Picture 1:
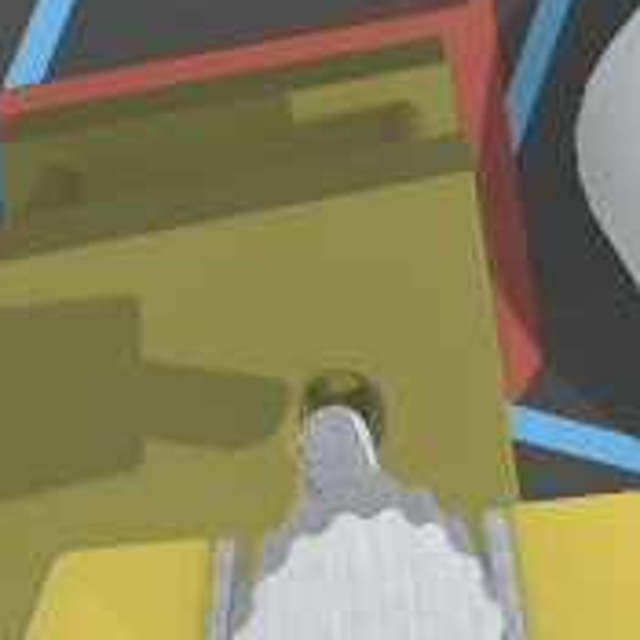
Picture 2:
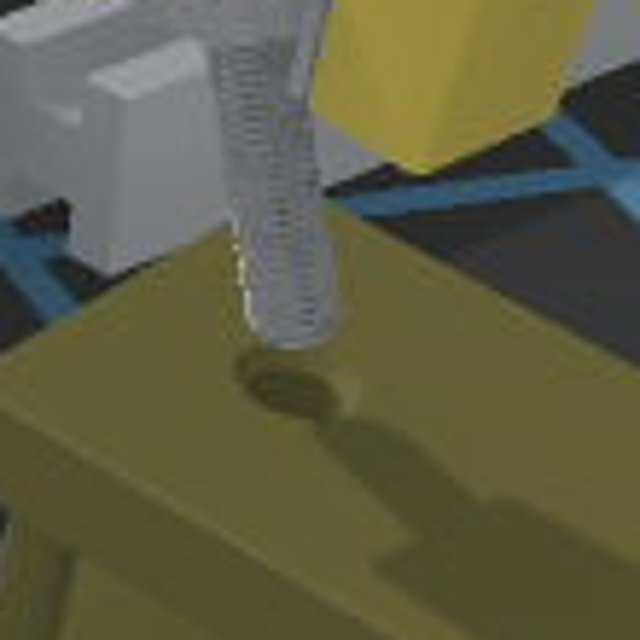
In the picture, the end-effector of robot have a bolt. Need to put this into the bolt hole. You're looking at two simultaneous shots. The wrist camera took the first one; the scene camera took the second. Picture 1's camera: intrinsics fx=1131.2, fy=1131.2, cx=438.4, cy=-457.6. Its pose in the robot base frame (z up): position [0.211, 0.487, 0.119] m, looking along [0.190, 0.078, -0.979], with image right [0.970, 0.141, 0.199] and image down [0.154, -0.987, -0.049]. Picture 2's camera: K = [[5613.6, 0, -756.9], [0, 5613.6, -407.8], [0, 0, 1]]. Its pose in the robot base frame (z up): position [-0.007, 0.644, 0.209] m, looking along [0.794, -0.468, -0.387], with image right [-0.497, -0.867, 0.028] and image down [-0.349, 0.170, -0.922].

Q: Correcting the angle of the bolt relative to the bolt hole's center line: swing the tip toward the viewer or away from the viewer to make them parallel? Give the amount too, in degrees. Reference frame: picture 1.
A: Toward, 22°
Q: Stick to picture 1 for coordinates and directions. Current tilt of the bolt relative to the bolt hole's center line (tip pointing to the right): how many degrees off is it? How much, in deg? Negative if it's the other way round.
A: -3
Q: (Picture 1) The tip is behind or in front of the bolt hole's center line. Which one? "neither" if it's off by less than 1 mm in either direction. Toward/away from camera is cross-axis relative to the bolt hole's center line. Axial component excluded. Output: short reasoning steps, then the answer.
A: Picture 1: tip at [333, 448], bolt hole at [334, 422]
Picture 2: tip at [294, 318], bolt hole at [298, 381]
Let g be the gap along the axis, d the offset away from picture 1's camera, and s the offset to the right in picture 1
s ≈ -0.1 mm
In picture 1 it looks 1.6 mm out along the axis: 0.59 g + 0.81 d = 1.6
In picture 2 it looks 3.8 mm out along the axis: 0.84 g + 0.44 d + 0.31 s = 3.8
Solving: g = 5.7 mm, d = -2.2 mm
So: In front
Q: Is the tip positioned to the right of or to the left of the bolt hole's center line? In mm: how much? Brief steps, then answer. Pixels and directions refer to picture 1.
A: Tip at [333, 448], bolt hole at [334, 422]
Gap along the axis ≈ 5.7 mm
Pushed straight in, it lands at [333, 396]
Its miss has a component of 1.1 px to the left
Scale that way ≈ 12.05 px/mm
Offset = 1.1 / 12.05 = 0.1 mm
So: Left, 0.1 mm
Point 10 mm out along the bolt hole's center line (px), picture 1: [334, 521]
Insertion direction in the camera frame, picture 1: [-0.09, 0.03, 1.00]
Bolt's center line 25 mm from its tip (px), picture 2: [251, 42]
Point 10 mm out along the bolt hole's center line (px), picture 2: [328, 254]
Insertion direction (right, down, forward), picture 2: [-0.11, 0.88, 0.45]
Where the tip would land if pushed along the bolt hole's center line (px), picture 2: [277, 391]
